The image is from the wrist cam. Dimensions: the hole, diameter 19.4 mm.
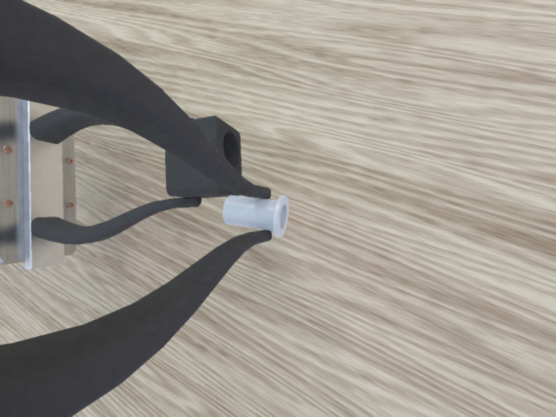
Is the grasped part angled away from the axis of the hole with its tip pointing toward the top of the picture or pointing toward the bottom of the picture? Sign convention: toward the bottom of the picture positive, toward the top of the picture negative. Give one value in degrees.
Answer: -9

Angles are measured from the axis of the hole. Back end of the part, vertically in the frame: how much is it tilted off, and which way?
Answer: 9°, down

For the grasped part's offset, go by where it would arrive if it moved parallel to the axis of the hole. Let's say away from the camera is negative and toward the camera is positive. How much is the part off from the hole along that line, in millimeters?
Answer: +13.3 mm
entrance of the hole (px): (231, 149)
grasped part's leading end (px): (229, 209)
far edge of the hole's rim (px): (239, 150)
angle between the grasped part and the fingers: 96°
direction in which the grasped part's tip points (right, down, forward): [-0.96, -0.12, 0.27]
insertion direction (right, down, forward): [-0.96, 0.05, 0.29]
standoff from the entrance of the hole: 1.5 mm
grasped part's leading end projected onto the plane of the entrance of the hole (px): (227, 209)
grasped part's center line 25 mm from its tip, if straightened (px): (275, 207)
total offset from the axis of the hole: 34.3 mm
